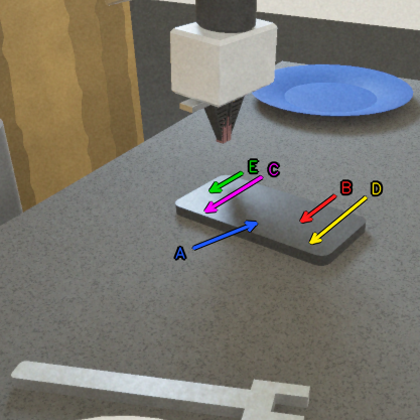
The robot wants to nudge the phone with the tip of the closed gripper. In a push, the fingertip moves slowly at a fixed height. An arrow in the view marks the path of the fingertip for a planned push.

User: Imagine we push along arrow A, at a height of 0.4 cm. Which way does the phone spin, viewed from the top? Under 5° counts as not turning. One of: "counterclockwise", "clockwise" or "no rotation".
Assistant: no rotation
